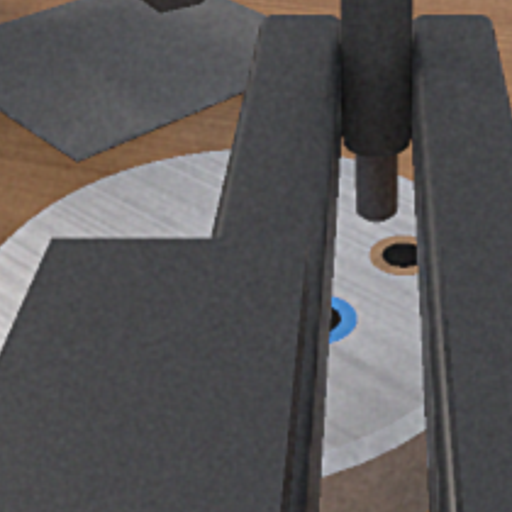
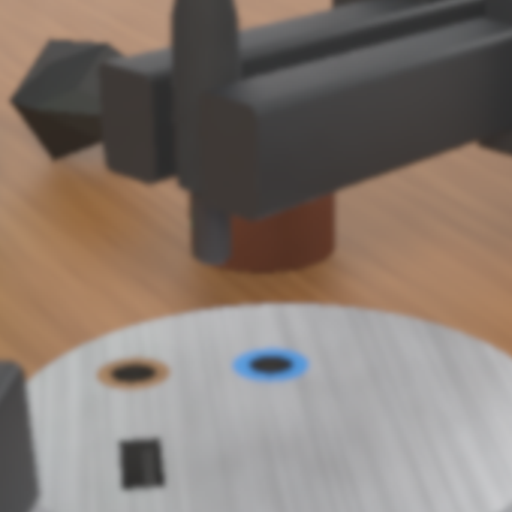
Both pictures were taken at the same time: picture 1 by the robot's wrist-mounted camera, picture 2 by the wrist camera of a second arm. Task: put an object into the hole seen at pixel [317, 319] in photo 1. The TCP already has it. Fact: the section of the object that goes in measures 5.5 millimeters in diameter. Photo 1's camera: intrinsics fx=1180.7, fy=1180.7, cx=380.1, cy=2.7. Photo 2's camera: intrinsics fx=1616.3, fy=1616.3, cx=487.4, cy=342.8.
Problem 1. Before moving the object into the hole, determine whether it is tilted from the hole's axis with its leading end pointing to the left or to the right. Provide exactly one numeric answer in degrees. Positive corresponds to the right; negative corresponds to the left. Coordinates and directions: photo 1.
0
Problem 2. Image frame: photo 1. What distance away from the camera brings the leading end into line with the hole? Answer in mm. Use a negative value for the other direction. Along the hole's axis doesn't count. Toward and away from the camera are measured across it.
-3
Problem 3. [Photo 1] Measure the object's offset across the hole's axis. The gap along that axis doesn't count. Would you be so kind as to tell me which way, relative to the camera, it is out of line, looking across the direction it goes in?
Away from the camera
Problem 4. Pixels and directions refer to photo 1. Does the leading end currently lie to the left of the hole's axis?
No
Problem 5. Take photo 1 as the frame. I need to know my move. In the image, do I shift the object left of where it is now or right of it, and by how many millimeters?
Left of it, 8 mm
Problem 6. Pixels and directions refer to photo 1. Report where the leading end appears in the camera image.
(376, 214)
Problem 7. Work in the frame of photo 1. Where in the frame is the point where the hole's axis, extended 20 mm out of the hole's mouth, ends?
(314, 188)
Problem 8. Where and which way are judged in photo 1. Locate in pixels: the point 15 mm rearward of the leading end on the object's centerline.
(376, 112)
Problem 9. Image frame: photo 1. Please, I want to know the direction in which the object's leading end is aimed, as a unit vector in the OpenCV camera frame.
[0.00, 0.92, 0.39]
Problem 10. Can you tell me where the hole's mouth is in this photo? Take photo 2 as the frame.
(271, 364)
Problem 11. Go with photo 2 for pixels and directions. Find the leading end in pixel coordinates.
(212, 260)
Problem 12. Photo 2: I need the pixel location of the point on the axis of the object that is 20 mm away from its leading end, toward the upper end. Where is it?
(207, 117)
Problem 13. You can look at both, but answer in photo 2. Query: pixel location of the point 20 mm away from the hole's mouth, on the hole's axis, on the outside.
(268, 229)
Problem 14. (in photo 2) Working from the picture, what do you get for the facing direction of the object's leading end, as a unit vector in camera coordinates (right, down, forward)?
[-0.04, 0.91, 0.42]
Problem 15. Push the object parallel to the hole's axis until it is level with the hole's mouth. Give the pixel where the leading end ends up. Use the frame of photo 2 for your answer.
(215, 355)
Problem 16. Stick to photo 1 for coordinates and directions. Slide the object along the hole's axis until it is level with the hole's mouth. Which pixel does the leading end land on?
(376, 304)
